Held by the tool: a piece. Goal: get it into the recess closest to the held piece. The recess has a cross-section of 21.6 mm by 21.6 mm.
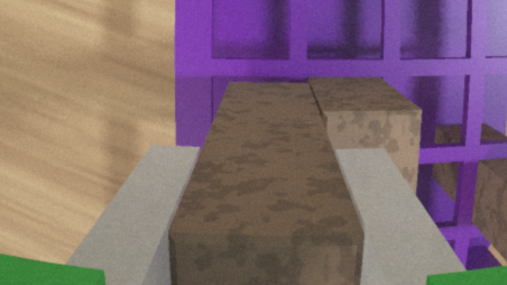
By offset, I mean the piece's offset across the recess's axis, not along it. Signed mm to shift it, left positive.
5.1 mm
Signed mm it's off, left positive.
-5.1 mm
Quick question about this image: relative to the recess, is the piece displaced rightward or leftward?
It's displaced rightward.
